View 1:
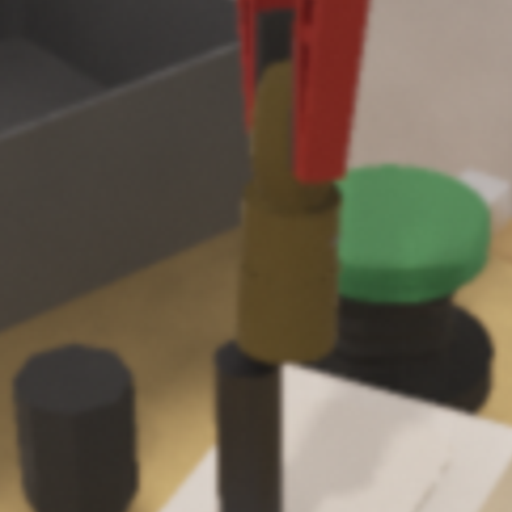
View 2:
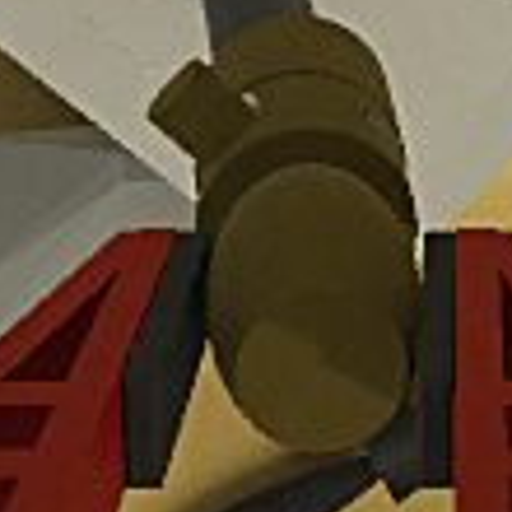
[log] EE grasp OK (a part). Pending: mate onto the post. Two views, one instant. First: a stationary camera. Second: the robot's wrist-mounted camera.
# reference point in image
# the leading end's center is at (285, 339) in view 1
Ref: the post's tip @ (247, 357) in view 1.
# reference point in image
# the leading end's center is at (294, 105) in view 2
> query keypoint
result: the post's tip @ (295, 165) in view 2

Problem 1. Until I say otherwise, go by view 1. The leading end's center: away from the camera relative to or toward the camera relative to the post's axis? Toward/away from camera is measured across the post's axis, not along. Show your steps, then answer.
View 1: leading end at (285, 339), post at (247, 357)
View 2: leading end at (294, 105), post at (295, 165)
Let g be the gap along the axis, d the offset away from view 1's camera, and s the offset to the right in view 1
s ≈ 6.9 mm
In view 1 it looks 3.2 mm out along the axis: 0.81 g + 0.59 d - 0.01 s = 3.2
In view 2 it looks 1.2 mm across the axis (right is positive): -0.87 d + 0.5 s = 1.2
Solving: g = 2.2 mm, d = 2.6 mm
=> Away
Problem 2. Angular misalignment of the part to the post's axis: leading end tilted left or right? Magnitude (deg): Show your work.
Leading end at (285, 339)
30 mm back along its center line: (292, 193)
If it were straight, that would be at (284, 201)
The difference has a component of 8.2 px right
At about 5.72 px/mm, that's 8.2 / 5.72 = 1.4 mm
Its rear end leans asin(1.4 / 30) = 3° that way, so its leading end points left
=> 3 degrees left
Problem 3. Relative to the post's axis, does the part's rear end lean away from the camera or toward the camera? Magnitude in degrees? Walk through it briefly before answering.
If it were straight, the part would be seen about 54° from end-on
It's seen about 59° from end-on
Its rear end leans 59 - 54 = 5° away from the camera, so its leading end points toward the camera
=> 5 degrees away
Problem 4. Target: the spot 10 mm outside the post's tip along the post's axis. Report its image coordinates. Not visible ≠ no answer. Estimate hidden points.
(246, 313)
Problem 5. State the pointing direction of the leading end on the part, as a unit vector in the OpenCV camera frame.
[-0.03, 0.87, 0.49]
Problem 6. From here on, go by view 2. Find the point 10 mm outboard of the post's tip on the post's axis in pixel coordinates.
(306, 212)
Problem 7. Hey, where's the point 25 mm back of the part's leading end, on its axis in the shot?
(304, 208)
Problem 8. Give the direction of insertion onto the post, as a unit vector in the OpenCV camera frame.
[-0.19, -0.27, 0.94]
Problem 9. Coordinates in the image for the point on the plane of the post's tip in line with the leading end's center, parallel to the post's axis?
(291, 96)
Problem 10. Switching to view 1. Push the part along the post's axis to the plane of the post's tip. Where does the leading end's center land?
(285, 349)
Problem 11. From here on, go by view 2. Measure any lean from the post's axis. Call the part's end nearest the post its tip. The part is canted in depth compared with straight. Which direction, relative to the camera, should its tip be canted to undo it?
Toward the camera
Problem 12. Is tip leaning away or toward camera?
away
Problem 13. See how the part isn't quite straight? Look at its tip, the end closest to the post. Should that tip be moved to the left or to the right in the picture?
Left
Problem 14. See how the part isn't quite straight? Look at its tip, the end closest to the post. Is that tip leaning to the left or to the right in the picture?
Right
